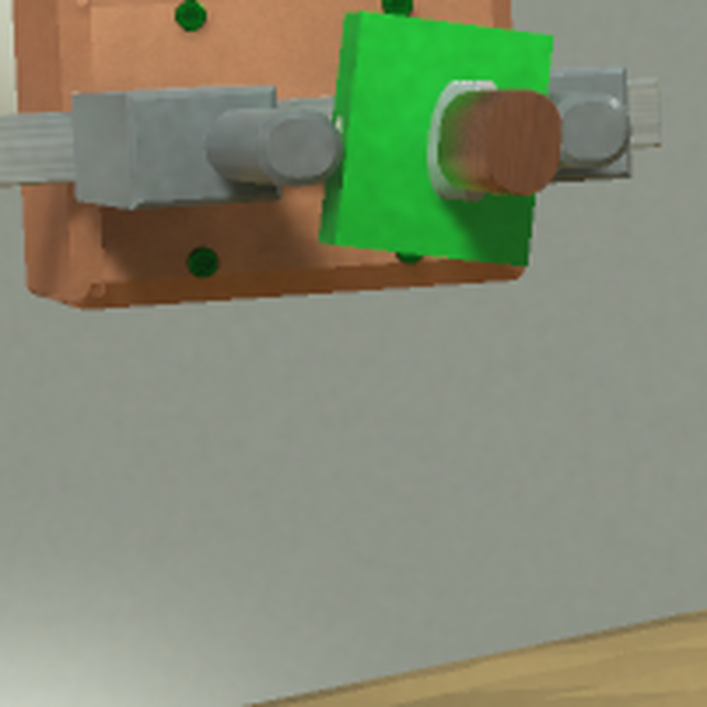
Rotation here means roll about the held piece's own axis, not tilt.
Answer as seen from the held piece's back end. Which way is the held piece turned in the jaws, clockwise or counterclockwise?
Counterclockwise
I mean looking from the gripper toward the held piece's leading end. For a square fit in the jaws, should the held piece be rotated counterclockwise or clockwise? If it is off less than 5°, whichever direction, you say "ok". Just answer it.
Clockwise
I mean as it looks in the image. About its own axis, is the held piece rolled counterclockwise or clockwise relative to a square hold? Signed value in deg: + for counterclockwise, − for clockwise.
-10
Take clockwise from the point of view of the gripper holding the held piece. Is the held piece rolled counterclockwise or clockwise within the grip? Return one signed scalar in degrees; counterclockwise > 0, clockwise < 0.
10
